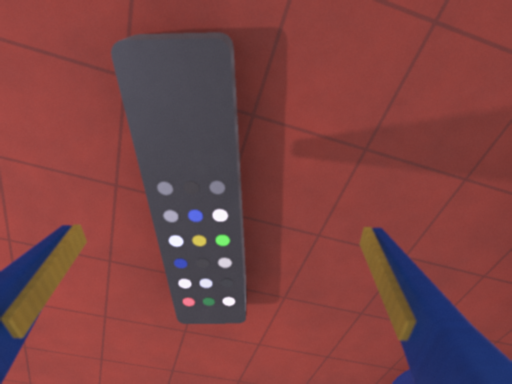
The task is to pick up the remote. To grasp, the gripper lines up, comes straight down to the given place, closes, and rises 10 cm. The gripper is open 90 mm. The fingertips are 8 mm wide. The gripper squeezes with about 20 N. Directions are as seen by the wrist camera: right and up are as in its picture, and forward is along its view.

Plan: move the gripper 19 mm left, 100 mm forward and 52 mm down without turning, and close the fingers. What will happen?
It's held firmly, and lifts cleanly.
